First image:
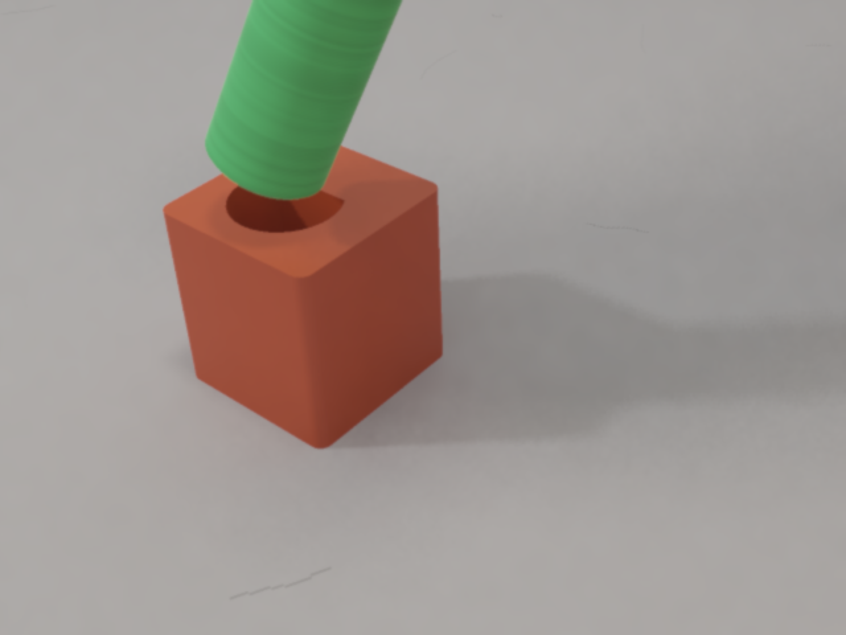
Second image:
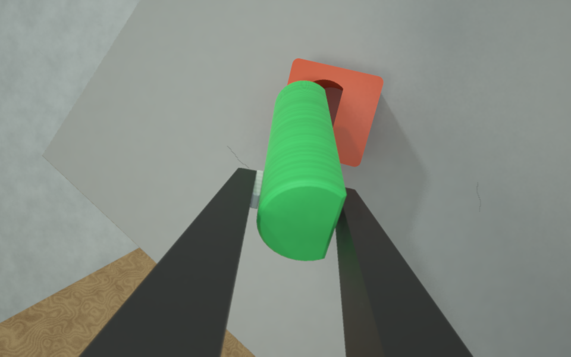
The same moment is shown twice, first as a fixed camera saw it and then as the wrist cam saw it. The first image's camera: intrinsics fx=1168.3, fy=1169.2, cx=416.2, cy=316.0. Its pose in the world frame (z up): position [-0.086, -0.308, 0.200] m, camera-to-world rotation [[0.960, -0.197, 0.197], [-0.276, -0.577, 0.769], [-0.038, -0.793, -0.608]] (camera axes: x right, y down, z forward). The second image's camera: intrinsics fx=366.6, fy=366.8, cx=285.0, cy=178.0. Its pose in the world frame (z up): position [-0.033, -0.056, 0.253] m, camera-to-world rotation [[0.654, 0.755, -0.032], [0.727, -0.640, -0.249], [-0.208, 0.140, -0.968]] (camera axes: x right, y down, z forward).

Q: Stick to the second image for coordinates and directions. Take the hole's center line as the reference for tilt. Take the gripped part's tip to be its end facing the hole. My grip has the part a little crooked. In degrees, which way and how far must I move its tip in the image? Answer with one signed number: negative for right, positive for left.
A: -9°
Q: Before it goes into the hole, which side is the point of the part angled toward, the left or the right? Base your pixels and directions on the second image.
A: It's angled toward the left.
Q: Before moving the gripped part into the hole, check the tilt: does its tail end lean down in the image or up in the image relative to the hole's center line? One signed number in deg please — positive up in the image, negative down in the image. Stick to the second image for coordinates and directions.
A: -22
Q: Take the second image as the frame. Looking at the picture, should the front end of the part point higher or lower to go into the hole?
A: lower
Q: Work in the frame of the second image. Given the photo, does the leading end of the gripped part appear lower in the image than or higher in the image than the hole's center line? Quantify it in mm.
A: lower, 1.2 mm
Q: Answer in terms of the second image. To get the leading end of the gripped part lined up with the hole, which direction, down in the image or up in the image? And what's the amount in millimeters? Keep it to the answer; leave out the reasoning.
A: up, 1.2 mm
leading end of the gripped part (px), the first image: (264, 163)
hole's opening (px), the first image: (285, 199)
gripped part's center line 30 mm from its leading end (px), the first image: (307, 51)
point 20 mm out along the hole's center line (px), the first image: (276, 125)
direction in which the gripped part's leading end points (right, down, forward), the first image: [-0.38, 0.72, 0.58]
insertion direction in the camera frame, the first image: [0.04, 0.79, 0.61]
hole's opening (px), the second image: (322, 107)
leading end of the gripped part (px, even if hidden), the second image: (303, 108)
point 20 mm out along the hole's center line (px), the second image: (318, 105)
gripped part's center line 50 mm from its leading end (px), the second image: (304, 152)
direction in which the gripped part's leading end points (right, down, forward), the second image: [0.03, -0.51, 0.86]
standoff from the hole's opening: 14.8 mm
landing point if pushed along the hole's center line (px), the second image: (307, 109)
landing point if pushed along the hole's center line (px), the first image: (272, 217)
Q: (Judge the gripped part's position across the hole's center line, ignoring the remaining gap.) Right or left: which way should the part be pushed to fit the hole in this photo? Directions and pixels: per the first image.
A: It should be pushed to the right.
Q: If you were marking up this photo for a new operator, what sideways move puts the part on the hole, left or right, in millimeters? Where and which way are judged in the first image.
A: Right, 3.8 mm
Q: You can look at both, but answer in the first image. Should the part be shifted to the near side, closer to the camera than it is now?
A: No
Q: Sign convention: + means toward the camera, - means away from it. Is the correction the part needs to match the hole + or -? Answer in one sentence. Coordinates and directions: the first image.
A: The correction is -.
